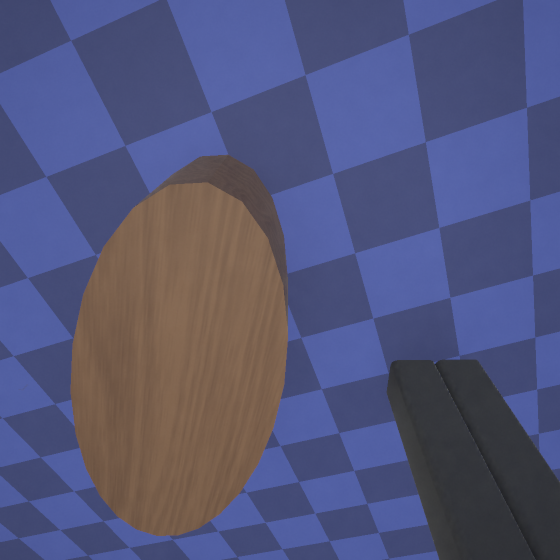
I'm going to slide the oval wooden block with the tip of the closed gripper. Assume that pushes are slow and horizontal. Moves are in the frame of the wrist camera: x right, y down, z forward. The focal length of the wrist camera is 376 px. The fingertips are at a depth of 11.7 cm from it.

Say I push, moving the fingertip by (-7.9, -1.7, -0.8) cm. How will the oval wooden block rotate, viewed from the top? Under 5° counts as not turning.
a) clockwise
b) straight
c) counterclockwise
c

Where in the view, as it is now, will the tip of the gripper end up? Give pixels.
(169, 324)

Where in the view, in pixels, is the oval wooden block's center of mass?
(187, 372)
